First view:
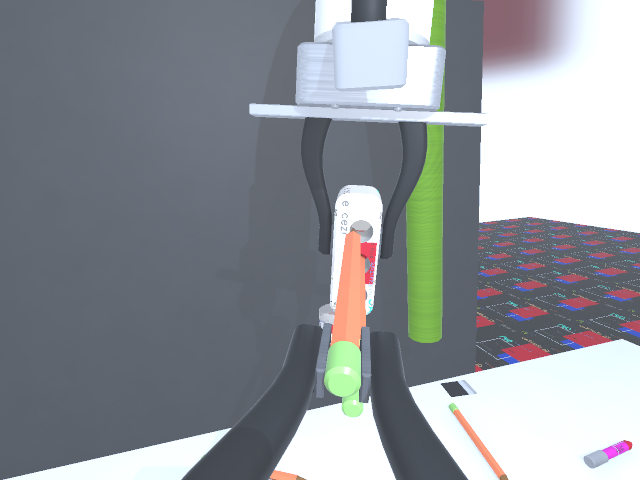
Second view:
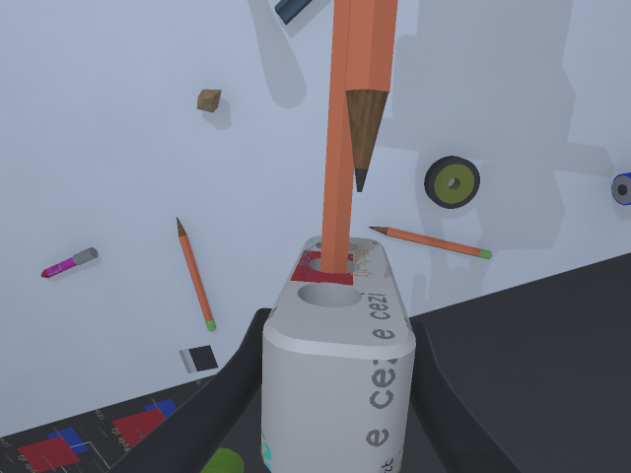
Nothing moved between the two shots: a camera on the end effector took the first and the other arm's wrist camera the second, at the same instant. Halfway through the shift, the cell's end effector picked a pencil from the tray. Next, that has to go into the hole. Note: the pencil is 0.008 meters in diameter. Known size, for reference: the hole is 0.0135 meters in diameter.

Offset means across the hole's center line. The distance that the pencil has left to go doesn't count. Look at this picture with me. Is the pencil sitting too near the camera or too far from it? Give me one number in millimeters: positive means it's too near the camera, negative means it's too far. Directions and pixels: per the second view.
+8.1 mm
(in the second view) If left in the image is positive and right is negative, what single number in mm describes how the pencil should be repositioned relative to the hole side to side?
+4.3 mm
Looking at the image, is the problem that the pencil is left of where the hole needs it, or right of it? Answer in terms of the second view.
It's right of it.
